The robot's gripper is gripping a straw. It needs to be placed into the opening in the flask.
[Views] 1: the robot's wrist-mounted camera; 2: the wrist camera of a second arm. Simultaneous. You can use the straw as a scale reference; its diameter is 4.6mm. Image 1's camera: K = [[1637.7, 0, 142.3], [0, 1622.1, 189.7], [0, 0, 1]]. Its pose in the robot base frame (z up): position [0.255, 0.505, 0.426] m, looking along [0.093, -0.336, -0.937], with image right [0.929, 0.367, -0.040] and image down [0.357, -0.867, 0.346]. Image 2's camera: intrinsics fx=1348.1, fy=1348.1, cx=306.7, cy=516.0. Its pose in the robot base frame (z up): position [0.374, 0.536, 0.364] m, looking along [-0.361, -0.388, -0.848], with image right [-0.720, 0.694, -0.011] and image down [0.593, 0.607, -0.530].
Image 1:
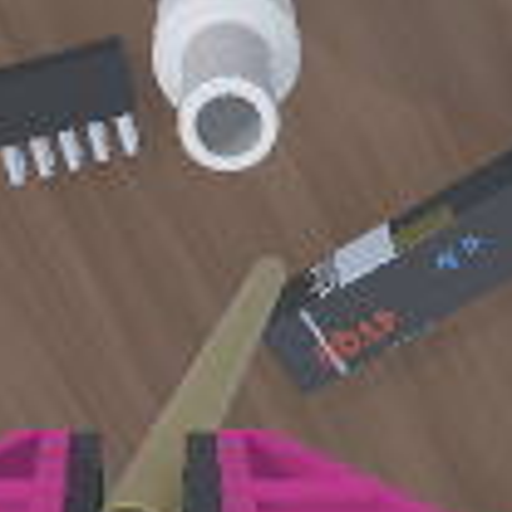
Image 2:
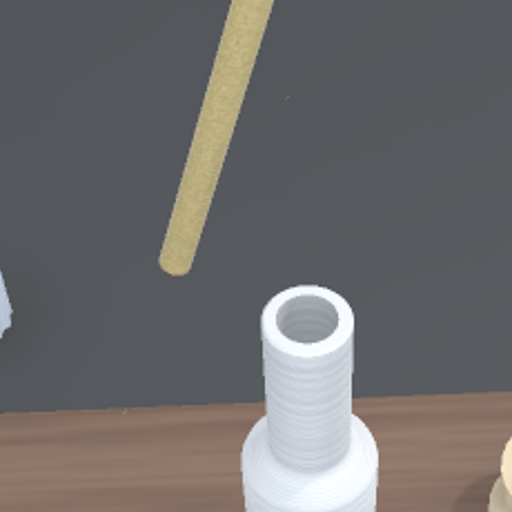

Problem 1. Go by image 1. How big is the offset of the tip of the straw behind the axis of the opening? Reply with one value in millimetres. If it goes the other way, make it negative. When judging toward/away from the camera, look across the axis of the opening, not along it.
18.4

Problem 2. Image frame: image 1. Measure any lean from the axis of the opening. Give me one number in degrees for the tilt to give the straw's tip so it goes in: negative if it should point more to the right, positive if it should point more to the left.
+5.0°

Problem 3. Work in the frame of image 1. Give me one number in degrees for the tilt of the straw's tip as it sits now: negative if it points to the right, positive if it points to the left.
-5.0°

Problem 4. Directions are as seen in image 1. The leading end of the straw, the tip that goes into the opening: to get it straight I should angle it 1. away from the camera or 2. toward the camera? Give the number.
2

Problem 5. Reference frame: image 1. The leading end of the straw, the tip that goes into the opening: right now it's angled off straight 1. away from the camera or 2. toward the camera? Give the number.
1

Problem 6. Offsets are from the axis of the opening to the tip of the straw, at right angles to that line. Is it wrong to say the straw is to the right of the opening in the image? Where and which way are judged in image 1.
No

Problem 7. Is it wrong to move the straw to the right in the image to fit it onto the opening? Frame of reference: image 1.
Yes
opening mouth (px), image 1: [228, 125]
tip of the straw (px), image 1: [270, 273]
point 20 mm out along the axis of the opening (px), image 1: [230, 174]
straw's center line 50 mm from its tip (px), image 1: [237, 335]
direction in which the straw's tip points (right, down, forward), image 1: [0.15, -0.08, 0.99]
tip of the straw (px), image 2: [175, 262]
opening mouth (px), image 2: [307, 318]
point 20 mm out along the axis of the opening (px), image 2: [305, 222]
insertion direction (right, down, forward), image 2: [0.01, 0.53, 0.85]
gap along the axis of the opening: 10.0 mm
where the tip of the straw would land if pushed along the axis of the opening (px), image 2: [181, 308]
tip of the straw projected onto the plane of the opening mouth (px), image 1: [267, 245]
